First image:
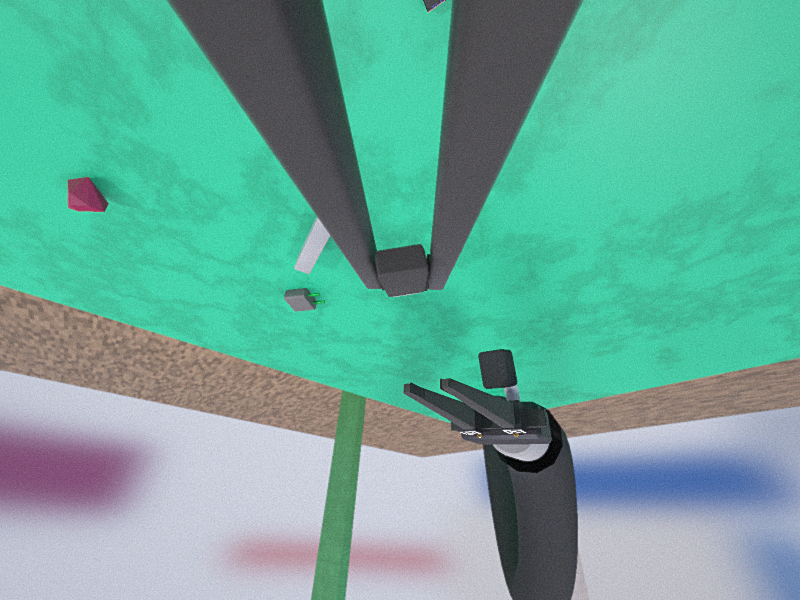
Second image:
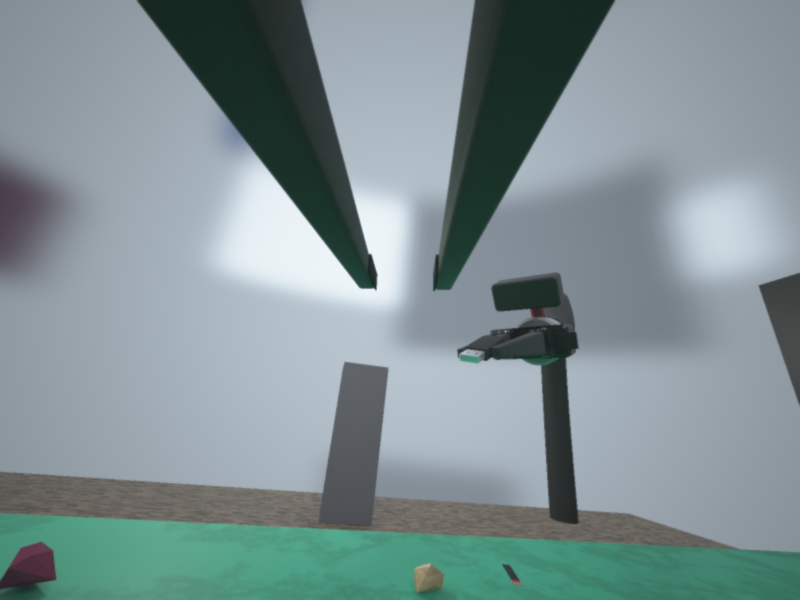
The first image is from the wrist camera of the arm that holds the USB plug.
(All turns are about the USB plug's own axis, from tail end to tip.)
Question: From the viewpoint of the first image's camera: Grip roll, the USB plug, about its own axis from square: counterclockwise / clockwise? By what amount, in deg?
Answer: 10° counterclockwise
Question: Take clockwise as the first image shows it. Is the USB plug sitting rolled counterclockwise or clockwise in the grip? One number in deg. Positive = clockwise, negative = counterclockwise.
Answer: -10
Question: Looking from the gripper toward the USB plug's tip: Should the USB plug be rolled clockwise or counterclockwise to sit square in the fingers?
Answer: Clockwise
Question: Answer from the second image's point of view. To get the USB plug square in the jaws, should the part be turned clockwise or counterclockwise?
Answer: Counterclockwise
